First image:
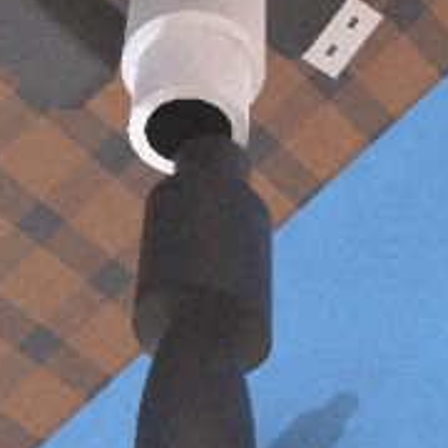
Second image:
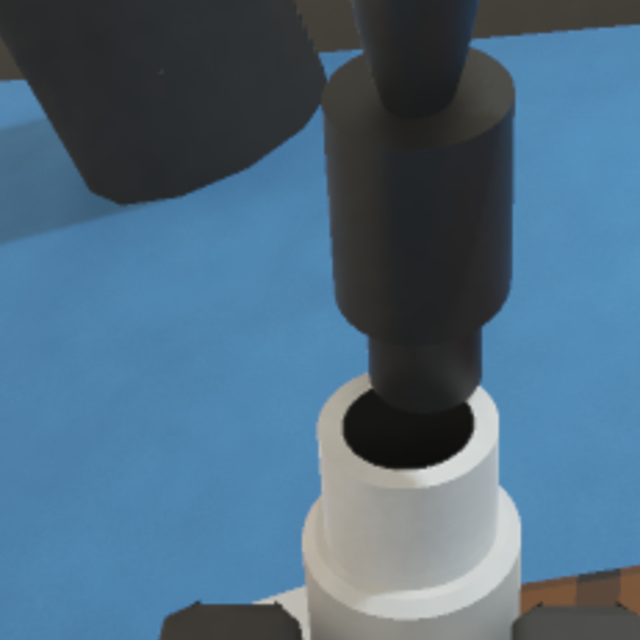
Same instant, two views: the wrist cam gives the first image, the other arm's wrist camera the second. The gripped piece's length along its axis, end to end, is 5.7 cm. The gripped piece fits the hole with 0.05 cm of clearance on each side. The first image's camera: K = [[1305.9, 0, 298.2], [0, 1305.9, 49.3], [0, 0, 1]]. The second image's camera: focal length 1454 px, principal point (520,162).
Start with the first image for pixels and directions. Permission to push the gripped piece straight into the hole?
No. Move the gripped piece 2.3 mm left and 3.1 mm towards the camera. Then push it straight in.
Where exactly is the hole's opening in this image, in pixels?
(188,132)
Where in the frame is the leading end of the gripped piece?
(212,162)
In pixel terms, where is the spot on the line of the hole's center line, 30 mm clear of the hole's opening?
(168,397)
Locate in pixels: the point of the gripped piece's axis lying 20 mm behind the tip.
(203,327)
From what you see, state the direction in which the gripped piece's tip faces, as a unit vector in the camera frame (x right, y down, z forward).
[-0.02, -0.60, 0.80]
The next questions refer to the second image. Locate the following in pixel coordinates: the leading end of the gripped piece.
(425,377)
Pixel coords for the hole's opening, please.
(408,423)
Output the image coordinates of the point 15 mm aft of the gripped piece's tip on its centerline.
(421,177)
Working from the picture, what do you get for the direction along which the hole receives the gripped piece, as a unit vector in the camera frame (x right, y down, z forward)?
[-0.02, 0.85, 0.53]
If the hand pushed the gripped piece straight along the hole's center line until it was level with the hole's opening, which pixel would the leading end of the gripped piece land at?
(426,382)
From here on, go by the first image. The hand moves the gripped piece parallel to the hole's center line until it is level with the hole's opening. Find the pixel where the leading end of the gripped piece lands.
(212,158)
